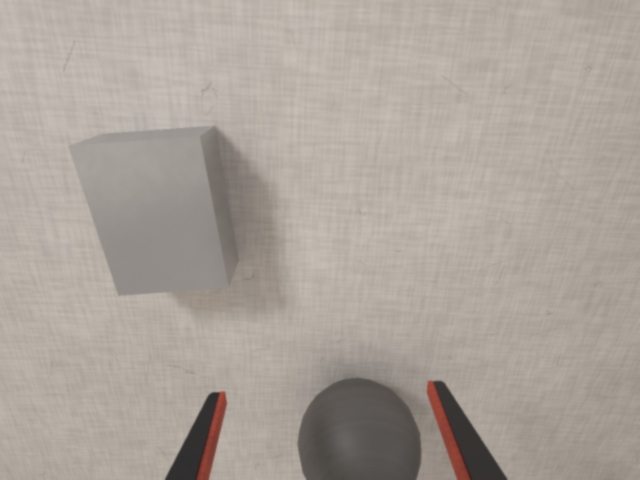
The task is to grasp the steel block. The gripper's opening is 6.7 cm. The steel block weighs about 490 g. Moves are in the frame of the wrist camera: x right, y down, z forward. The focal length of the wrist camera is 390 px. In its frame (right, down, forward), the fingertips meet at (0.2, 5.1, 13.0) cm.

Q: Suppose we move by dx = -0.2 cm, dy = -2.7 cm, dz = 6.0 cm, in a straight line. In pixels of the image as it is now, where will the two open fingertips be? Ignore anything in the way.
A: (252, 291) and (390, 284)

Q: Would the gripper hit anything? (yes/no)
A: yes

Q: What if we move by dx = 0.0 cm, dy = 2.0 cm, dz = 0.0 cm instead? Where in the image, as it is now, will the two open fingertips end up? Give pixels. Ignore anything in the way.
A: (226, 456) and (426, 446)

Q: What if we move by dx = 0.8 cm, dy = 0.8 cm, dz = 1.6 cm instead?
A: (259, 399) and (437, 390)

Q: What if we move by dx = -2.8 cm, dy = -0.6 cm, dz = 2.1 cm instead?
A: (168, 359) and (340, 350)
